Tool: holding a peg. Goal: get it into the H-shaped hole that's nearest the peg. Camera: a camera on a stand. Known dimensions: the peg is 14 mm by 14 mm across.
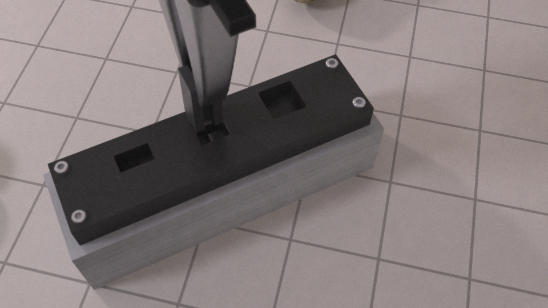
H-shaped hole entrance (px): [210, 127]
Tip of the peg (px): [204, 116]
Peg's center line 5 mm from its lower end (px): [203, 110]
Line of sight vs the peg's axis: 33.0 degrees
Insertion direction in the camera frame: [-0.01, 0.52, 0.85]
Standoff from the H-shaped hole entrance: 6.8 mm
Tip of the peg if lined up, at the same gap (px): [209, 119]
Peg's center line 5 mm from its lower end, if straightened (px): [203, 110]
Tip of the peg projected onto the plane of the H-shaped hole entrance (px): [205, 124]
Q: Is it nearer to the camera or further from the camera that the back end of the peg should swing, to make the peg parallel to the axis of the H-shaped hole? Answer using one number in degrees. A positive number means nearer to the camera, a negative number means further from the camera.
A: -2.5
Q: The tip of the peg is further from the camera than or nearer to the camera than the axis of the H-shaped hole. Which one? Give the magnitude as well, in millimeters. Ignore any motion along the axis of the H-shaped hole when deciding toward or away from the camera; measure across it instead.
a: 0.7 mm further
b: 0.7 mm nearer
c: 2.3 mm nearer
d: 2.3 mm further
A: d
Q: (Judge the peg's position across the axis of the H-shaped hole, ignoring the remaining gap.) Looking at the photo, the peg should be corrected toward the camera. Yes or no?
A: Yes
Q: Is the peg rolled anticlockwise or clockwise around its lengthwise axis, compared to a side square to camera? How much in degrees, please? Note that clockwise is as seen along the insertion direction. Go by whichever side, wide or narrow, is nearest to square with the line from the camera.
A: Anticlockwise, 18.1 degrees
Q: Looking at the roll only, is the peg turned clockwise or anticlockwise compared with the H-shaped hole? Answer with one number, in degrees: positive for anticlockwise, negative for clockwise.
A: 0.8
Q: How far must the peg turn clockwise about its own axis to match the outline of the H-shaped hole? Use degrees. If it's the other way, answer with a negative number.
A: 0.8
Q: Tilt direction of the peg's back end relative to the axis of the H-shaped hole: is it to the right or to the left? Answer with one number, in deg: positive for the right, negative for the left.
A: 1.6
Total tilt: 3.0 degrees
